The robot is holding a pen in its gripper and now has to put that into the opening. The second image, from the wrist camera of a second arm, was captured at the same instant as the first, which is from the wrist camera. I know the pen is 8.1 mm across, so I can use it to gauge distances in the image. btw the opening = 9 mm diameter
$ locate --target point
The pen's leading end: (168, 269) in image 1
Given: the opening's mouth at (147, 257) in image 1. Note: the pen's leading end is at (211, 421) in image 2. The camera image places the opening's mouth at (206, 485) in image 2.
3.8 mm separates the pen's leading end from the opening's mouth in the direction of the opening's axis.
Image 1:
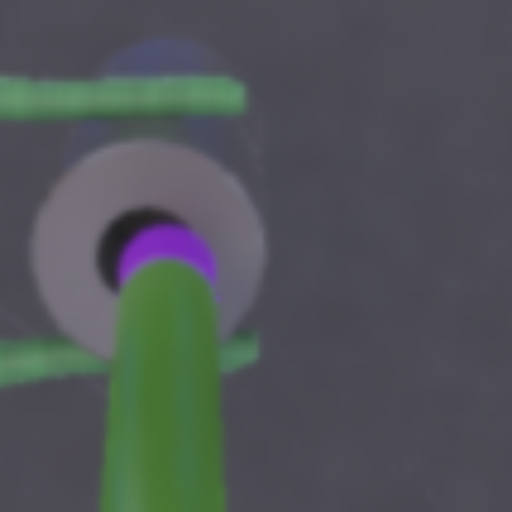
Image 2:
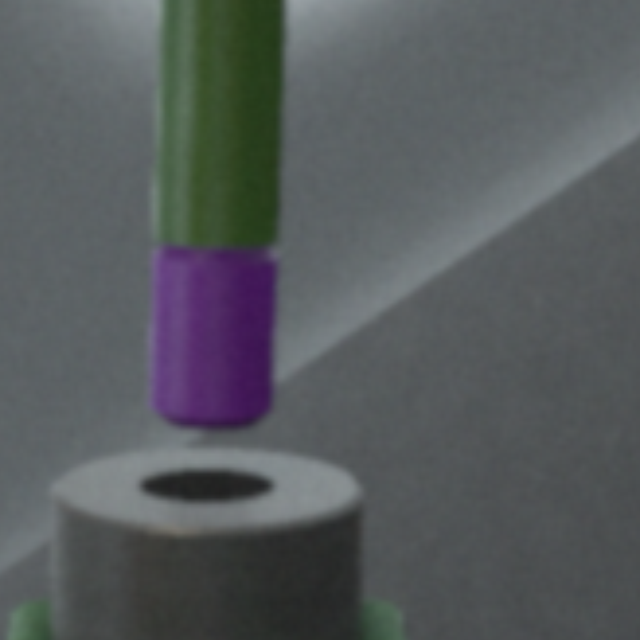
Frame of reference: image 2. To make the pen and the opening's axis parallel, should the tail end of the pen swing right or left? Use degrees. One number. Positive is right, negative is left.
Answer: -2
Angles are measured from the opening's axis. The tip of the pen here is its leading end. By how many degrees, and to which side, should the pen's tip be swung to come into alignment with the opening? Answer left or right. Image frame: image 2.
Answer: 2 degrees, right
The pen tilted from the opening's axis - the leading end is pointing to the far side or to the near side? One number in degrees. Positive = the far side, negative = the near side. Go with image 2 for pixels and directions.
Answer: -1
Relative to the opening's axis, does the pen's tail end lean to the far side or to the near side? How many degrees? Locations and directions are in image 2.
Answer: Far side, 1 degree
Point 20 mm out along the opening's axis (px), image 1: (138, 312)
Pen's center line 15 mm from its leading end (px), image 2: (217, 193)
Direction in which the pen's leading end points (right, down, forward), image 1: [0.01, -0.28, 0.96]
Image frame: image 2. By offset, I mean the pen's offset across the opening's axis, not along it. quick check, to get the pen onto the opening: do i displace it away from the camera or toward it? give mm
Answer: toward the camera, 2 mm
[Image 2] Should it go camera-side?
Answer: Yes.
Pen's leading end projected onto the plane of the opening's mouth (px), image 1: (169, 259)
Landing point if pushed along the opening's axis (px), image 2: (211, 477)
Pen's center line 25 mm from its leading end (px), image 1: (166, 350)
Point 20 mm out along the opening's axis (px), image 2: (206, 180)
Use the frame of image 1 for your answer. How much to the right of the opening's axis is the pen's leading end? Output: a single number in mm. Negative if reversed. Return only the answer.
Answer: 2
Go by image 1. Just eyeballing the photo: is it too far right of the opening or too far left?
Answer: It's too far right.
